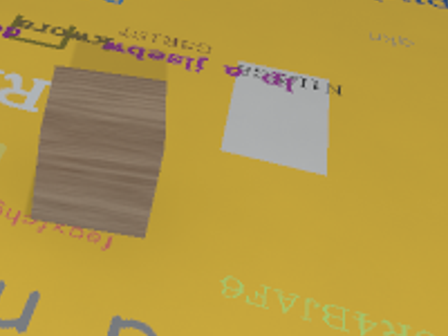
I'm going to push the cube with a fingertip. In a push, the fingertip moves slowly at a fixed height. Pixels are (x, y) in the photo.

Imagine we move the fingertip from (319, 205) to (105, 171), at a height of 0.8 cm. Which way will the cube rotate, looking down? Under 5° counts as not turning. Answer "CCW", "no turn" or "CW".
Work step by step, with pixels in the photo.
In the photo, it goes mostly left.
The center of mass is at (99, 149). Projected to the push's height, it's at (95, 170).
The push's line passes through the center of mass.
Pushing left, through the center of mass, slides it with almost no turn.
Answer: no turn
